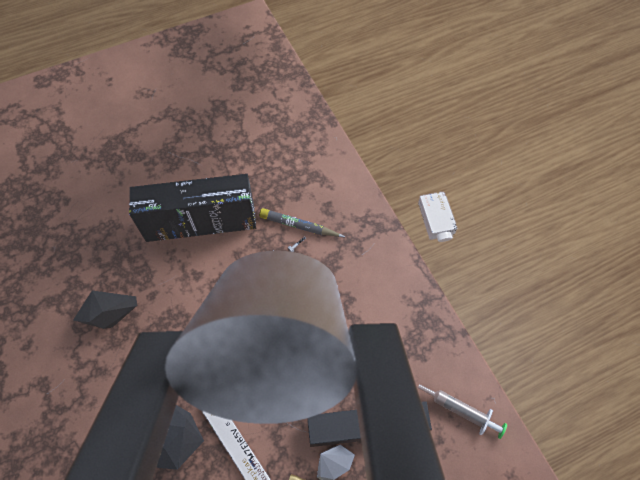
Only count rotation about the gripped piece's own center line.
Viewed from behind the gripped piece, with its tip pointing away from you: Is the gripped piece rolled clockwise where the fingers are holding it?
yes
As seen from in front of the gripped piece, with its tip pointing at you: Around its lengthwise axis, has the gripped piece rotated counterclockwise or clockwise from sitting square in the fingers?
counterclockwise
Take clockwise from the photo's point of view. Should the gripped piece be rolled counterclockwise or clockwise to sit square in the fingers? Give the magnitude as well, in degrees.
counterclockwise, 4°
